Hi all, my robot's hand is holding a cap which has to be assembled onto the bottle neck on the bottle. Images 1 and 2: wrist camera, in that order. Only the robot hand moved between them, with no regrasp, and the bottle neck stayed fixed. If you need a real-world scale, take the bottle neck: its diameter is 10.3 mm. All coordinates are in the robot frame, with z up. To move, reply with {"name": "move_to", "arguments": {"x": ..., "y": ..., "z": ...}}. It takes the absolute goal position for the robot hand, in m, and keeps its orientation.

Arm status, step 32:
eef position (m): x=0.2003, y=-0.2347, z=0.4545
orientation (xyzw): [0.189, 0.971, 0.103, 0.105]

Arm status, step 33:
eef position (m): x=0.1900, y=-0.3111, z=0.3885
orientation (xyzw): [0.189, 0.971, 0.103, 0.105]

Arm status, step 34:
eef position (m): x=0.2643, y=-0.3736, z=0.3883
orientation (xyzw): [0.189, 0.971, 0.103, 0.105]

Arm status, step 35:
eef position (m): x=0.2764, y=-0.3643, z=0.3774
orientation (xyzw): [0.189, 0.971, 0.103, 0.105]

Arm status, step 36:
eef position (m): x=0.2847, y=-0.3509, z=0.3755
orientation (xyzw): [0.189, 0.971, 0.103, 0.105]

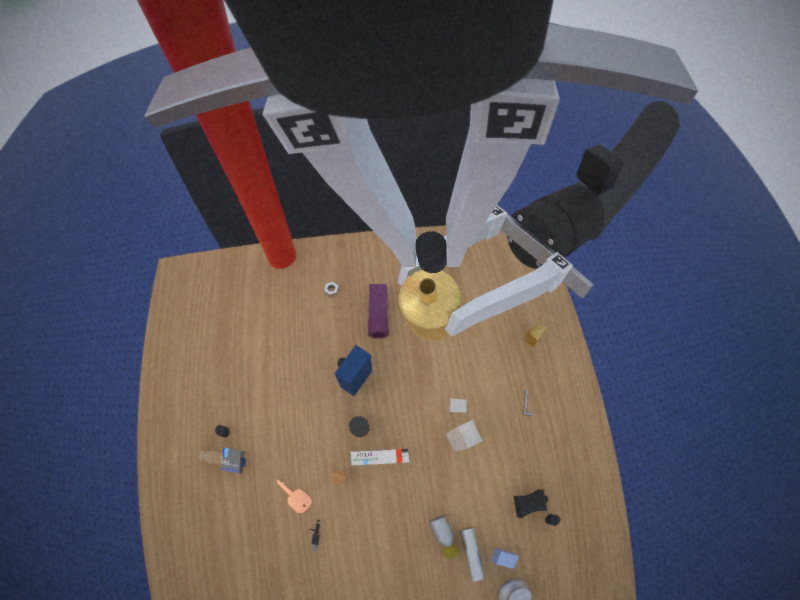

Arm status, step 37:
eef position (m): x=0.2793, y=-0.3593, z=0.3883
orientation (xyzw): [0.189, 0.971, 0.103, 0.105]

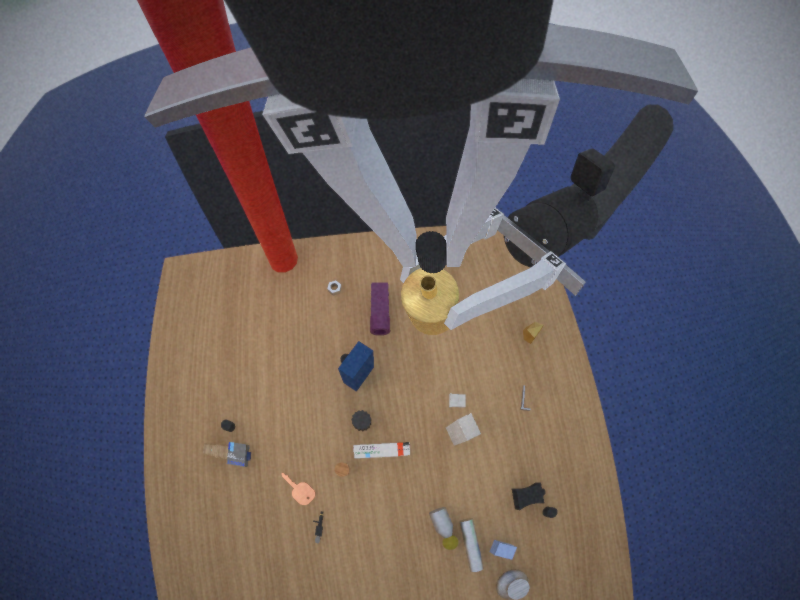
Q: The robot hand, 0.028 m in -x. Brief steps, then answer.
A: Now at x=0.2793, y=-0.3593, z=0.3883
Move by x=-0.0280, y=0.0000, z=0.0000
x: 0.2793 - 0.0280 = 0.2513
y: -0.3593 + 0.0000 = -0.3593
z: 0.3883 + 0.0000 = 0.3883
Answer: {"name": "move_to", "arguments": {"x": 0.2513, "y": -0.3593, "z": 0.3883}}
